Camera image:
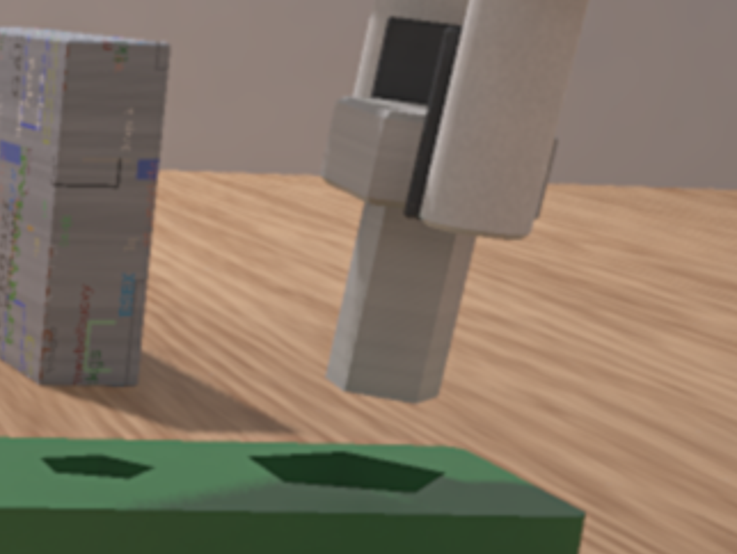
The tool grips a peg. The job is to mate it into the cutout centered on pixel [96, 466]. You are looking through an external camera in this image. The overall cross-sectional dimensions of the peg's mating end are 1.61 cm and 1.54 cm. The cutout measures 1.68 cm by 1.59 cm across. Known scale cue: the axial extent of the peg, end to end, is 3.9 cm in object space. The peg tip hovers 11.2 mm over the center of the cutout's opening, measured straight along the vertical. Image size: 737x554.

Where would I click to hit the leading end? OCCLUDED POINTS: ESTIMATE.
(381, 389)
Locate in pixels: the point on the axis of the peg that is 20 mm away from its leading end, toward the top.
(413, 250)
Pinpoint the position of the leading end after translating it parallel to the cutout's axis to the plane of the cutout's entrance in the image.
(370, 466)
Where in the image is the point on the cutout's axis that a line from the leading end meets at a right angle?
(103, 387)
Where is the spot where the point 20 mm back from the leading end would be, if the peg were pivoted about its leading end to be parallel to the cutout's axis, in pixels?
(399, 249)
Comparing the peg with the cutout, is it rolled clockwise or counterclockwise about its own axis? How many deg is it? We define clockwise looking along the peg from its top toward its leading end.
clockwise, 3.7°
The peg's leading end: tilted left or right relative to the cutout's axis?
left
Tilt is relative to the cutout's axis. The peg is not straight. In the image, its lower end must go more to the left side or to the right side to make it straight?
right
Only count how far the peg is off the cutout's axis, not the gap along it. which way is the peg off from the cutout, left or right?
right
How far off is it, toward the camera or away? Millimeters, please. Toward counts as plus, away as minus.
-16.1 mm
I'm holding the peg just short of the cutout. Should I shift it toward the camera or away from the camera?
I should shift it toward the camera.
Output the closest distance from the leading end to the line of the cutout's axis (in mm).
41.8 mm
